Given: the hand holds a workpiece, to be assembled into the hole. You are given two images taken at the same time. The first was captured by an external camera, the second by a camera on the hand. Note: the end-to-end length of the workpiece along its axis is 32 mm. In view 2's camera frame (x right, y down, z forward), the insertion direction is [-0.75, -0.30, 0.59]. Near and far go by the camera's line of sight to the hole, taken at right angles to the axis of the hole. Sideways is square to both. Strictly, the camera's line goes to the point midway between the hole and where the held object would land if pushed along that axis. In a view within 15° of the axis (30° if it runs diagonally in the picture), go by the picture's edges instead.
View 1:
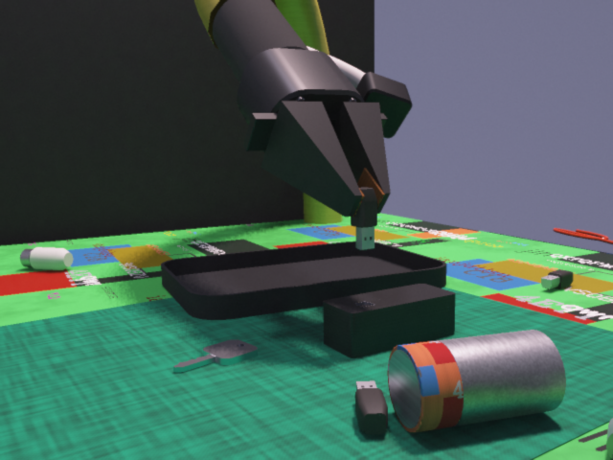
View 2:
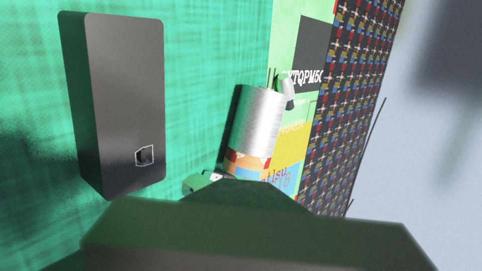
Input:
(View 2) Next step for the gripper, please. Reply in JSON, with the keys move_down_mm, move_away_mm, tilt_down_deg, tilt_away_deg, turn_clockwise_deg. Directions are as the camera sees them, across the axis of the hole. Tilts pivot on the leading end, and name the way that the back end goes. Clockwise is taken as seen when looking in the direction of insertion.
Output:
{"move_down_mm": 0.1, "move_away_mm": -0.1, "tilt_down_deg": 0, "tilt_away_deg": 0, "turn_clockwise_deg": 0}
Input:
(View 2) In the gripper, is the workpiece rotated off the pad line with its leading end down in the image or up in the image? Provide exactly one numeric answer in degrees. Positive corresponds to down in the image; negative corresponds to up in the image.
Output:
-1
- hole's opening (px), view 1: (364, 304)
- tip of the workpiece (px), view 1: (364, 248)
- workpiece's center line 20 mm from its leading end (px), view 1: (363, 210)
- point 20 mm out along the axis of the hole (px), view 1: (364, 267)
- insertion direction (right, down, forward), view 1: [0.02, 0.99, 0.15]
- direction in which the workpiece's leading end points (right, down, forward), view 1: [0.02, 0.99, 0.16]
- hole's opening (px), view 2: (144, 156)
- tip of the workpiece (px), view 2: (189, 184)
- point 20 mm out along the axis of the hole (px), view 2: (171, 173)
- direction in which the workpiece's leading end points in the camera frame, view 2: [-0.76, -0.30, 0.58]
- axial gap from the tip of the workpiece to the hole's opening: 30.6 mm
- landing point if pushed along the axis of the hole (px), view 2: (144, 156)
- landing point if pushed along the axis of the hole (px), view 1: (364, 304)
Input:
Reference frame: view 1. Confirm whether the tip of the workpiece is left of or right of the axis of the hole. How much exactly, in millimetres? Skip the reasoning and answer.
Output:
0.1 mm right
